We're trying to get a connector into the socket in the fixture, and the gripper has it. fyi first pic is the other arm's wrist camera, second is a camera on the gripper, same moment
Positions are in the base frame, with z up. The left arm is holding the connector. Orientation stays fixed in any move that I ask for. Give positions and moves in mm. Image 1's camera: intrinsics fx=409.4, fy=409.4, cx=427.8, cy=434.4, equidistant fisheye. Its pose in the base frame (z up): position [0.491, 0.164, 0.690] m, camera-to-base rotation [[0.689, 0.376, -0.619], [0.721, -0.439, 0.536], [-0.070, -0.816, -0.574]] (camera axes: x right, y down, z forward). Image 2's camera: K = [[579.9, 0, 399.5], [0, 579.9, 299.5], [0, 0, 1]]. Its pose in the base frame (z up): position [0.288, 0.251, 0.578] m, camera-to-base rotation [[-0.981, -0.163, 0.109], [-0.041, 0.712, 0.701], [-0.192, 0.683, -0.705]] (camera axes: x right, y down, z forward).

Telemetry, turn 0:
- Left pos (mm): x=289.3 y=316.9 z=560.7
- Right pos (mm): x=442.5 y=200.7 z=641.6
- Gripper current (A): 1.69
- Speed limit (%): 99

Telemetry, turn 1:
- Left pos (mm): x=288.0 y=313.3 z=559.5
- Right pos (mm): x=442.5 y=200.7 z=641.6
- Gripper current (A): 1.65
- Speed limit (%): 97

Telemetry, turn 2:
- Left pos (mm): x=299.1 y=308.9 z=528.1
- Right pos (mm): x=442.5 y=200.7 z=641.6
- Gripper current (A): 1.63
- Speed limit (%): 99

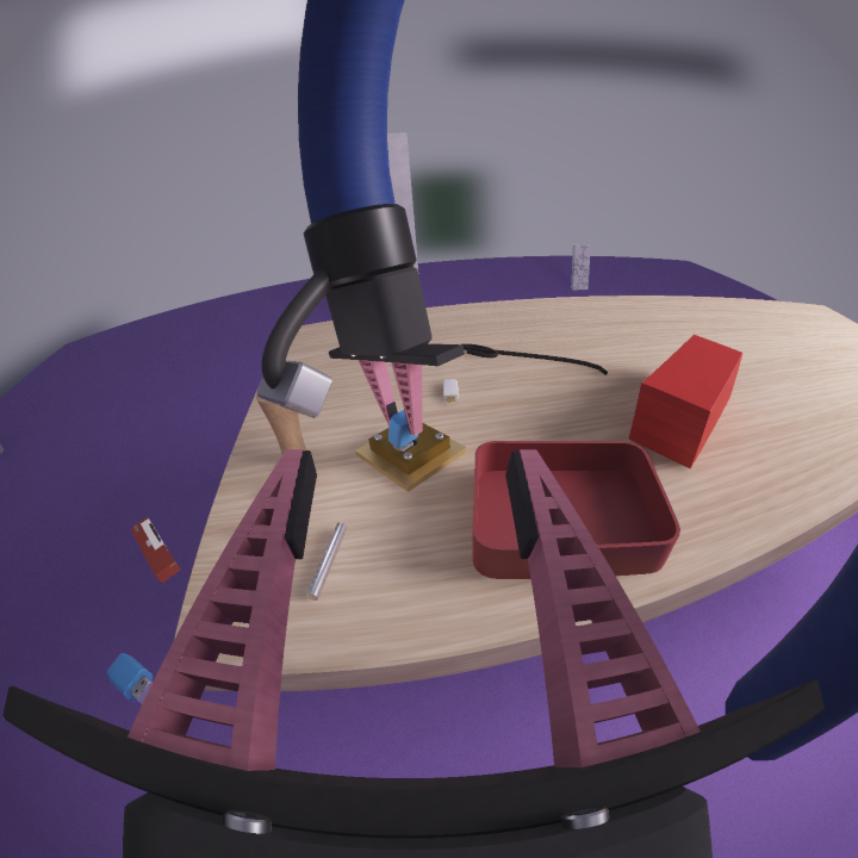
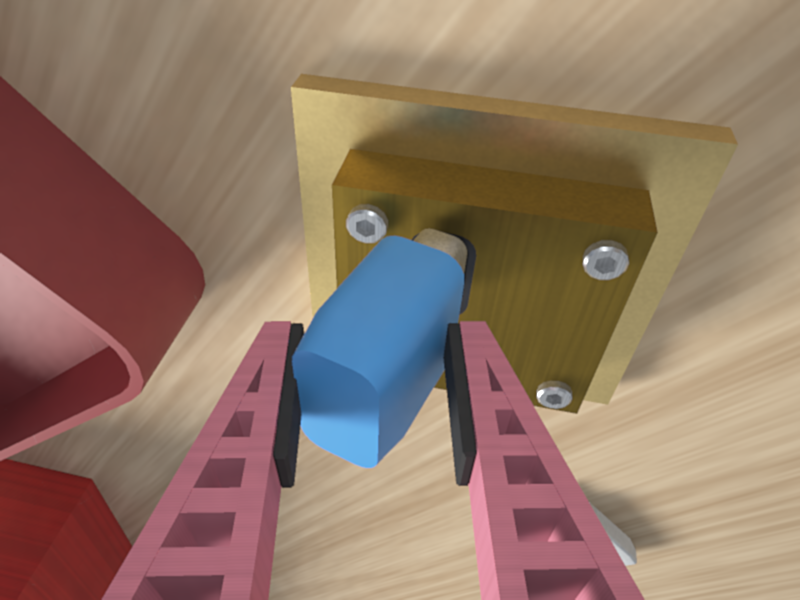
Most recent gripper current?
1.63 A

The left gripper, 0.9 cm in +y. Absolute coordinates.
x=299.1 y=317.9 z=528.1
